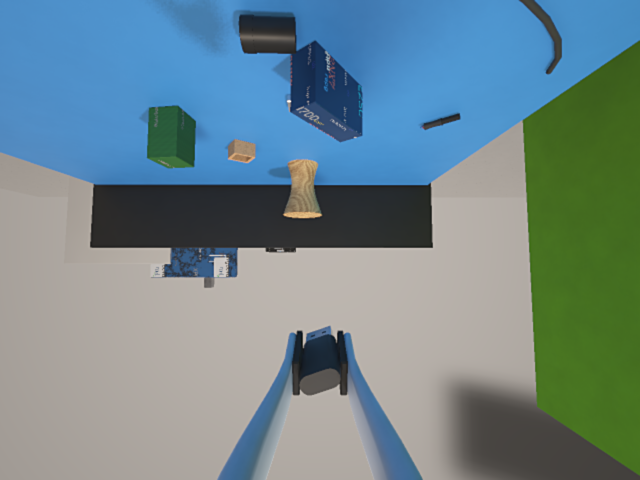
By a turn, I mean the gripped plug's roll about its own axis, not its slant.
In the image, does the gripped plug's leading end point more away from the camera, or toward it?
away

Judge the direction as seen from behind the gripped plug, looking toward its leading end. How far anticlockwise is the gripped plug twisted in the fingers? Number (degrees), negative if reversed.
19
